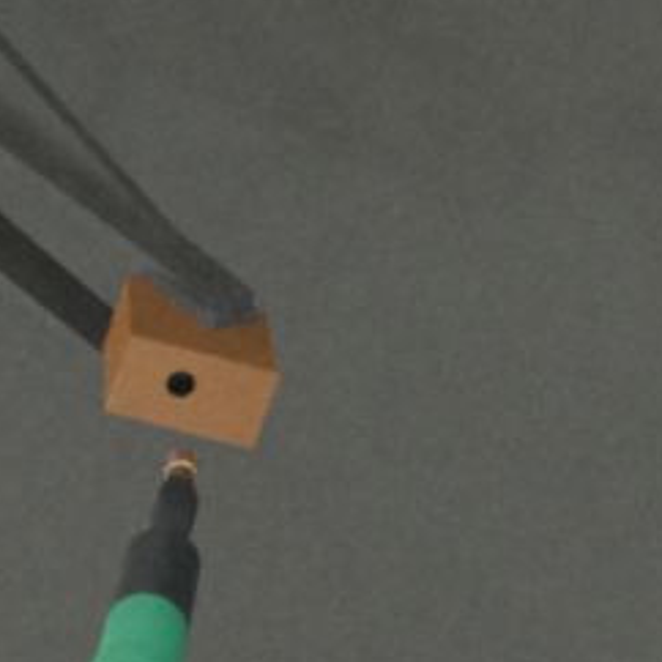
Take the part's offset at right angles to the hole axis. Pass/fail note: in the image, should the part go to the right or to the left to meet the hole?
To the right

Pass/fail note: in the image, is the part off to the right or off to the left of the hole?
Off to the left

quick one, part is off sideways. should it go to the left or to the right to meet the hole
to the right

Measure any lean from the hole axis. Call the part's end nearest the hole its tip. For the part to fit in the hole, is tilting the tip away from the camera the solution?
No

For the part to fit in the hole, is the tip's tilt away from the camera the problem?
Yes

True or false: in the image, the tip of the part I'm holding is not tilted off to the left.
True

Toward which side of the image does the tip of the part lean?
Right

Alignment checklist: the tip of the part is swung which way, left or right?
right

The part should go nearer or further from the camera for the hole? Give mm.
Further, 3 mm.

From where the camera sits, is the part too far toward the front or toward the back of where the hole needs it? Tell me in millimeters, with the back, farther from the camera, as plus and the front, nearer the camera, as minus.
-3 mm

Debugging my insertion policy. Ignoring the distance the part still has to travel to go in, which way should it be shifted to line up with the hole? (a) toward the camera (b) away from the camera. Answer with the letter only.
b
